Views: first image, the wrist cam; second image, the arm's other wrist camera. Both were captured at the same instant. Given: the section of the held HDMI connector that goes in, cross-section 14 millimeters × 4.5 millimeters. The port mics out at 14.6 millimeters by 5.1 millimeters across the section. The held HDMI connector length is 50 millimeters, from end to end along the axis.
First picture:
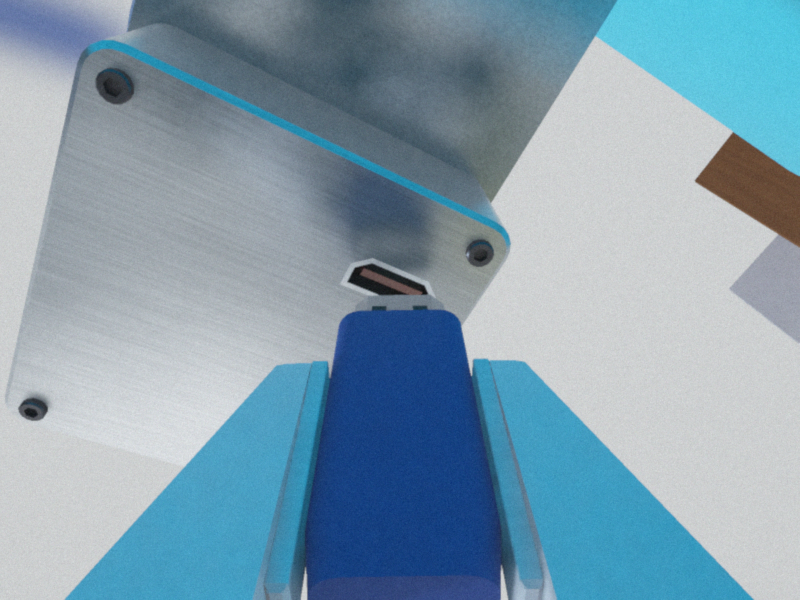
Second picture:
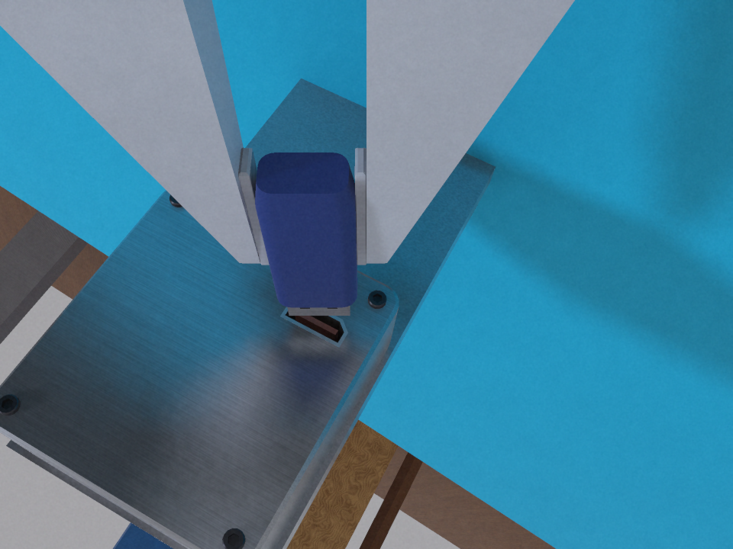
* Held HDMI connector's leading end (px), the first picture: [399, 306]
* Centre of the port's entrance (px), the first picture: [392, 286]
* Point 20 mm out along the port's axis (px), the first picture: [400, 357]
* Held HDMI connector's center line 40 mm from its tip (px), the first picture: [402, 513]
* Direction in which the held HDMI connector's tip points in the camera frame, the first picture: [-0.01, -0.49, 0.87]
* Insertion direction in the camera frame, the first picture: [-0.07, -0.52, 0.85]
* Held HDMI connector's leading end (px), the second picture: [319, 307]
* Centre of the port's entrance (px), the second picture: [316, 320]
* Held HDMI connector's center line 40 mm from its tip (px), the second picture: [307, 206]
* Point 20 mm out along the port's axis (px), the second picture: [316, 282]
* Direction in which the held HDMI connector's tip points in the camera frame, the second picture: [0.00, 0.50, 0.87]
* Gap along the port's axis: 7.1 mm
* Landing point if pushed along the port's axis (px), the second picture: [319, 319]
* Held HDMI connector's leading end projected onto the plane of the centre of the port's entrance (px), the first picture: [396, 284]
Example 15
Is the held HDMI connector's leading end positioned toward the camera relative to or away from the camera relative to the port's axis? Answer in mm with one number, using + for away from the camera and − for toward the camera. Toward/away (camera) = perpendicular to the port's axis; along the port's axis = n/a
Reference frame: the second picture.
+0.2
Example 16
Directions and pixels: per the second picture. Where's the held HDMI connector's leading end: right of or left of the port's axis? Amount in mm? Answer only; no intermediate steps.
Right, 0.8 mm
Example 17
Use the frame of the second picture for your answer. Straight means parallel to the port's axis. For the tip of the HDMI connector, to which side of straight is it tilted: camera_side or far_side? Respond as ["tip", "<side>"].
["tip", "camera_side"]
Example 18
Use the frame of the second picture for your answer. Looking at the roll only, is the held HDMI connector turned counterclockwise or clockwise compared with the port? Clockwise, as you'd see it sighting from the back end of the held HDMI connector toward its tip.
Counterclockwise
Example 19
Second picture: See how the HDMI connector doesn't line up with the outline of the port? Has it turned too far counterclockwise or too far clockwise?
counterclockwise
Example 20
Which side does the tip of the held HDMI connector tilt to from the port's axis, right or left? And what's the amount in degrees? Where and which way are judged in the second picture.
Right, 3°
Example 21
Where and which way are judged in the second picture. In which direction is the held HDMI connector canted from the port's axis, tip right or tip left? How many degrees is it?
Right, 3°
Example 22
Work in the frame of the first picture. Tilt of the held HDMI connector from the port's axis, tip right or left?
Right
